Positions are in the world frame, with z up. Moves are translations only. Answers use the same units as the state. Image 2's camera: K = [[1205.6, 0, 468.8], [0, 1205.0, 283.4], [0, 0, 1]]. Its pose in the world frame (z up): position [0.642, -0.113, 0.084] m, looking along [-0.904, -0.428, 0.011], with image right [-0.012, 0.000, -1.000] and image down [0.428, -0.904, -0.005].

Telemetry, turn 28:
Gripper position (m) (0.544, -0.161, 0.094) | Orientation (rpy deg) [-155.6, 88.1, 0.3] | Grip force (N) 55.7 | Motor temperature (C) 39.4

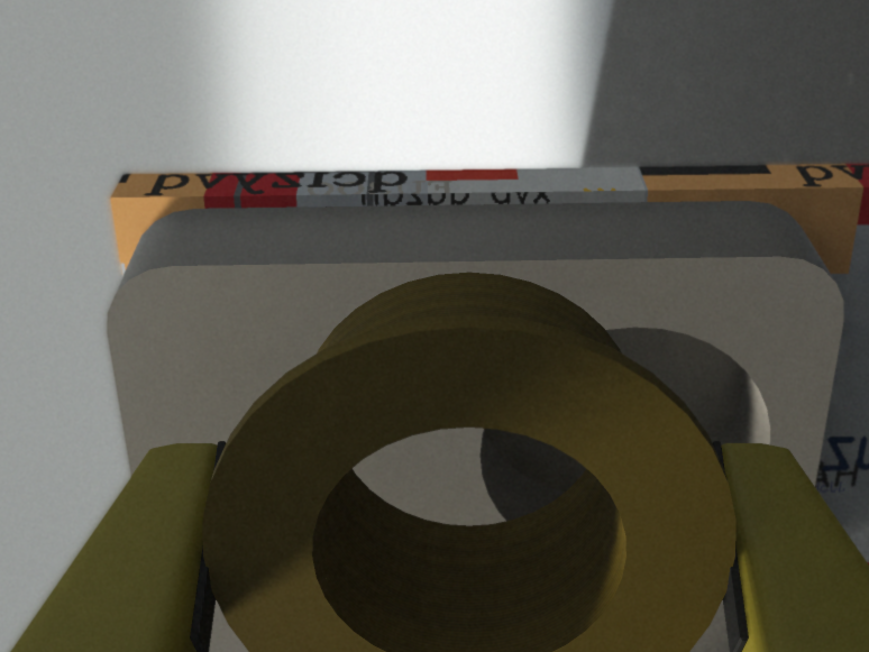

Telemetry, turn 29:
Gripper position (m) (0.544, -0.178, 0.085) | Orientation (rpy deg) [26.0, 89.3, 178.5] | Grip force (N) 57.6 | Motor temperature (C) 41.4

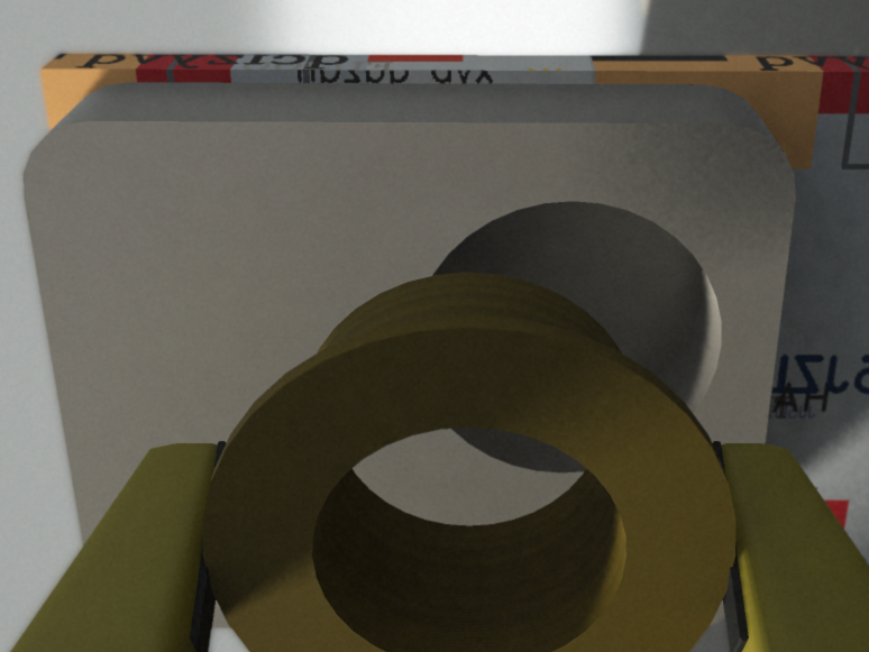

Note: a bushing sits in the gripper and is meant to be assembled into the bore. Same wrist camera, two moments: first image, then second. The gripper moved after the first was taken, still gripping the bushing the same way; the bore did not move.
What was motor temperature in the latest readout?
41.4 C
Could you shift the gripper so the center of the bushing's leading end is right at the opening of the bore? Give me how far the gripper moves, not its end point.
(-0.016, 0.000, -0.011)
